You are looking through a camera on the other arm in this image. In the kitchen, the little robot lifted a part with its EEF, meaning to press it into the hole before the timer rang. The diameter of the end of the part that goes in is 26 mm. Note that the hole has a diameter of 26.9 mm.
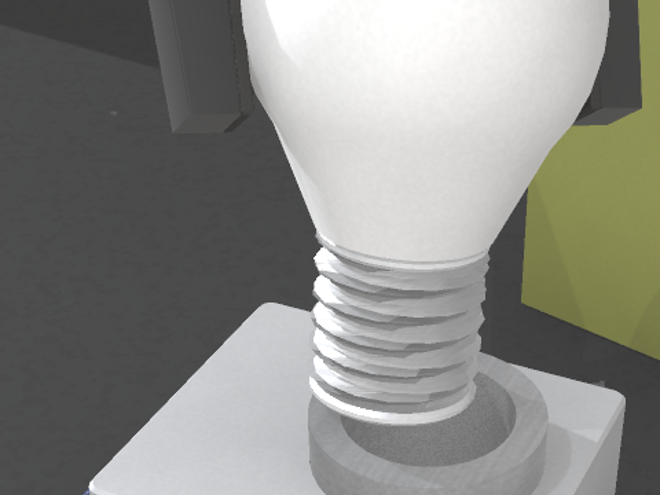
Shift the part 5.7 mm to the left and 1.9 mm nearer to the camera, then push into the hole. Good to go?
Not yet. That move goes the wrong way. Swing the part's top 4.3 degrees to the left and 10.4 degrees nearer to the camera, pivoting on its leading end. Move the part 5.7 mm to the right and 1.9 mm nearer to the camera. Then slide it straight in.
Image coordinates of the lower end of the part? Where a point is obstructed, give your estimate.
(391,390)
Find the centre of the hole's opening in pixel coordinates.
(428,411)
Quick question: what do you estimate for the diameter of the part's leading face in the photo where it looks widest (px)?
155
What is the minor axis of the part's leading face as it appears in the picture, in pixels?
67
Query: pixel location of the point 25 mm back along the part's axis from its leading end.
(404,234)
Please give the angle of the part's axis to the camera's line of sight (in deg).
64.5
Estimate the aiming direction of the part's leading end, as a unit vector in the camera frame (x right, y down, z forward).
[-0.10, 0.87, 0.49]
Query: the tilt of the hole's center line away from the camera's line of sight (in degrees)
53.3
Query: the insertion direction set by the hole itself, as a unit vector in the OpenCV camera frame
[-0.03, 0.77, 0.64]
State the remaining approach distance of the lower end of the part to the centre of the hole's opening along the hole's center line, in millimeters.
2.4 mm
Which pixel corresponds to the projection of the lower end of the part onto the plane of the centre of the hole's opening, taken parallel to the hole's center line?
(391,403)
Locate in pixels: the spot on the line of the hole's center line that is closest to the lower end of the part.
(428,398)
